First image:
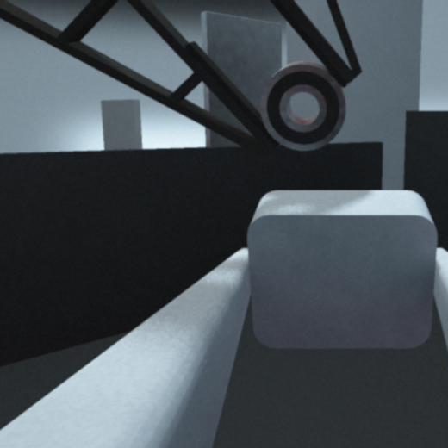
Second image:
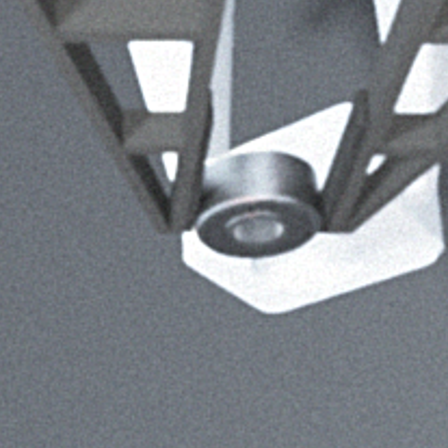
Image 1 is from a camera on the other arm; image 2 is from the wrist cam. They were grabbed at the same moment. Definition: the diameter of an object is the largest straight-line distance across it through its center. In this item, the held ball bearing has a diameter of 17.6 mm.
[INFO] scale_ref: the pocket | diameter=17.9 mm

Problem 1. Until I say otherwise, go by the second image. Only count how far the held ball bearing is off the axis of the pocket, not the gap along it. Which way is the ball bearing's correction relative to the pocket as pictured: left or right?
Right
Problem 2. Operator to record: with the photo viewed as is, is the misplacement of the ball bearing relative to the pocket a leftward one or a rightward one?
Leftward
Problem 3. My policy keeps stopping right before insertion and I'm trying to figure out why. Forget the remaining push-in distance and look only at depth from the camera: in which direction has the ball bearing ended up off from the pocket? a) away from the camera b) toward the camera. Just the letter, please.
b
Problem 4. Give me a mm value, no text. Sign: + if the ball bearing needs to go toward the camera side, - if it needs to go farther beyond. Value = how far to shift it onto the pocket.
-31.5
